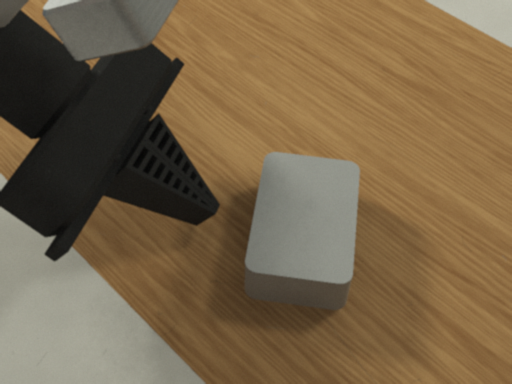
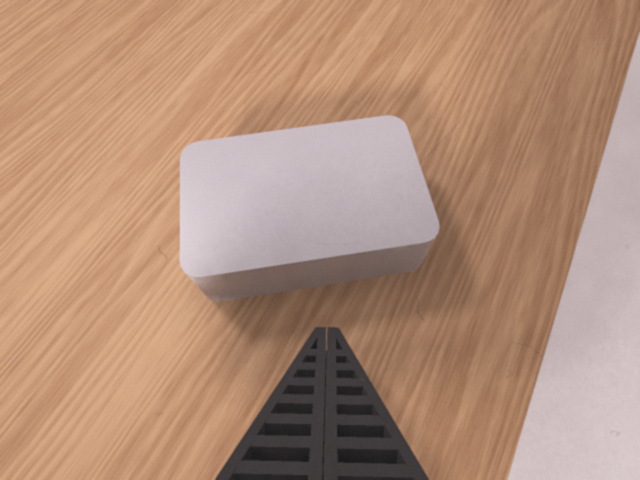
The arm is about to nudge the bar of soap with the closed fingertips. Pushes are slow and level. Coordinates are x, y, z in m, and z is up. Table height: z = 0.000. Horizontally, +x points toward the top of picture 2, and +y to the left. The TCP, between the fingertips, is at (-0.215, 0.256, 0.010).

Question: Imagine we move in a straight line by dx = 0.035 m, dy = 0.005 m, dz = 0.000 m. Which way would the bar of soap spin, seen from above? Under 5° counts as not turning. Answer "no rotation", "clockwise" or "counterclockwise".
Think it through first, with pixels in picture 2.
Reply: The push goes from (327, 351) to (310, 242).
In picture 2, it goes mostly up.
The center of mass is at (304, 206).
The push's line passes through the center of mass.
Pushing up, through the center of mass, slides it with almost no turn.
Answer: no rotation
